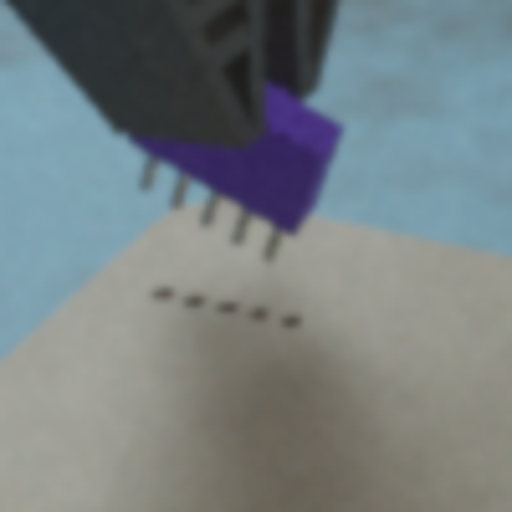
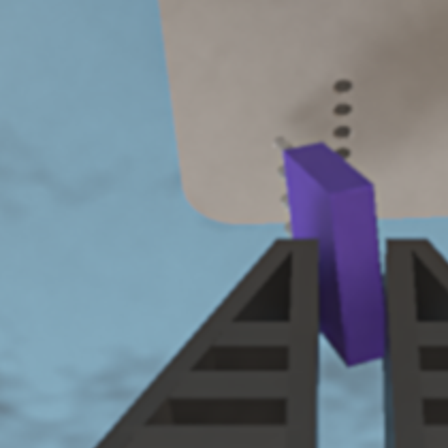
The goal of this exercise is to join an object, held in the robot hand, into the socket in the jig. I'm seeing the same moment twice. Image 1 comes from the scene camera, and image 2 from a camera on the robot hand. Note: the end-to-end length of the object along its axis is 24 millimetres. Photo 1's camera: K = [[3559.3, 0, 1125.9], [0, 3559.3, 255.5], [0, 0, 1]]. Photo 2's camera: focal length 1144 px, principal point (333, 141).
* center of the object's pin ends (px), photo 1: (206, 222)
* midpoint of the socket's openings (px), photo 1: (227, 307)
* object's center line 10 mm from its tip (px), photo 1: (223, 169)
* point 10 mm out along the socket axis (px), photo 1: (218, 219)
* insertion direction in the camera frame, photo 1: [-0.05, 0.86, 0.51]
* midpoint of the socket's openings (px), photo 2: (342, 133)
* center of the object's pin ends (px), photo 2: (286, 199)
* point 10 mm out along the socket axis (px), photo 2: (348, 197)
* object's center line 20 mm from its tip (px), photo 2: (347, 264)
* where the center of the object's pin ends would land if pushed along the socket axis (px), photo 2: (285, 169)
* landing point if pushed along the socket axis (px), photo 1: (211, 263)

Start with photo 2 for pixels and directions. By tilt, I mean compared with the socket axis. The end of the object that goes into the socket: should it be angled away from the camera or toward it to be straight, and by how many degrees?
Toward the camera, 26.5°

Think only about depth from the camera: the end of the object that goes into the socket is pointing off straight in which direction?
Away from the camera

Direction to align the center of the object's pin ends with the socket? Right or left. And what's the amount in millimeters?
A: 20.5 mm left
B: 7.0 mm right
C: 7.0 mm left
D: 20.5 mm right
B

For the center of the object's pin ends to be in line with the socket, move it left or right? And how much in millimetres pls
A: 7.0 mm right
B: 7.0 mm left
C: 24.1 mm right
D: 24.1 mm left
A

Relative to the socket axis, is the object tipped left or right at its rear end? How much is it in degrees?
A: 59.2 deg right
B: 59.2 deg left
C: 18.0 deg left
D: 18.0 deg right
D

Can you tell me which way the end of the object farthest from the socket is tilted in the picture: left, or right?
Right

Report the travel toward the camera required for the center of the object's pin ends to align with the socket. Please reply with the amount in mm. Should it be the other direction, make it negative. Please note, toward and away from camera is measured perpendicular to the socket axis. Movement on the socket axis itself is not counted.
5.4
